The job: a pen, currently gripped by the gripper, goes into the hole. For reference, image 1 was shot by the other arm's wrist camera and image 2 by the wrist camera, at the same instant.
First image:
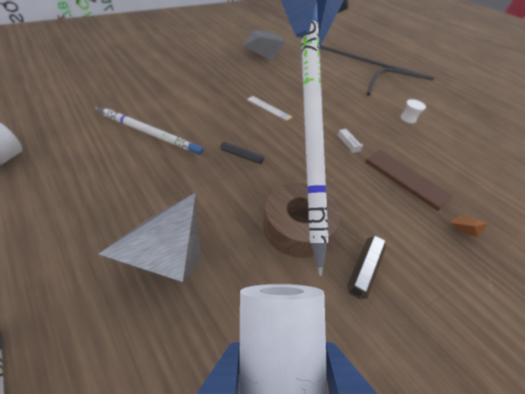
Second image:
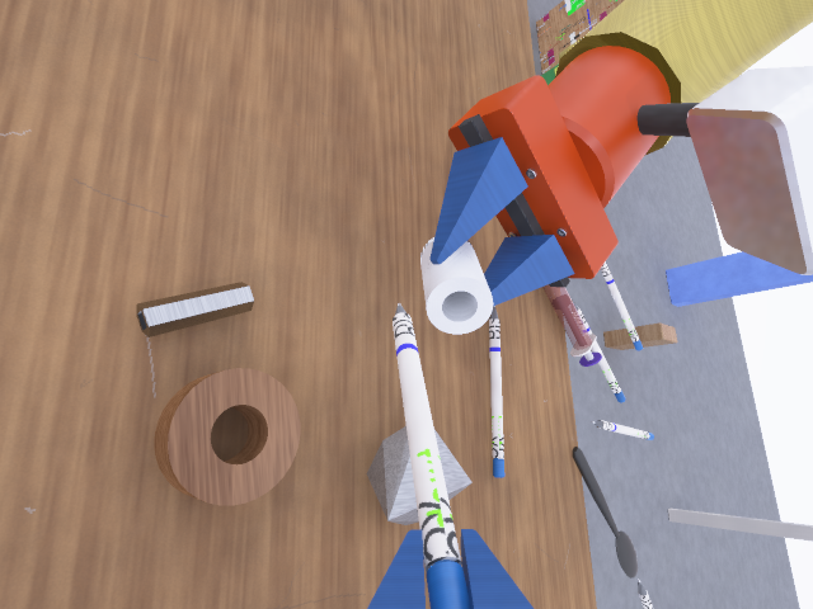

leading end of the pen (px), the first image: (320, 275)
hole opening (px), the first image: (281, 290)
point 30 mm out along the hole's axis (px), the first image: (280, 202)
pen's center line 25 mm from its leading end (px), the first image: (317, 213)
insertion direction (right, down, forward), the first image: [0.00, 0.99, -0.14]
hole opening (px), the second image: (459, 306)
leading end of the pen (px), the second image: (398, 303)
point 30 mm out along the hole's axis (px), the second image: (470, 349)
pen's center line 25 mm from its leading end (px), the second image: (404, 338)
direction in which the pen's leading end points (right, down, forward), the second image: [-0.10, -0.50, 0.86]
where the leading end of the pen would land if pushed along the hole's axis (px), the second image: (398, 300)
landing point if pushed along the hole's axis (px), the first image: (320, 282)
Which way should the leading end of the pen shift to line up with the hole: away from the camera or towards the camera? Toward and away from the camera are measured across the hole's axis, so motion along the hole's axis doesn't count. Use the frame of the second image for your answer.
away
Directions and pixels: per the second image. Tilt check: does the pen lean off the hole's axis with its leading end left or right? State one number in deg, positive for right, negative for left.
-4.2
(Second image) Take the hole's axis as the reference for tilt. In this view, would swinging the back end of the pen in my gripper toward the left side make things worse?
No
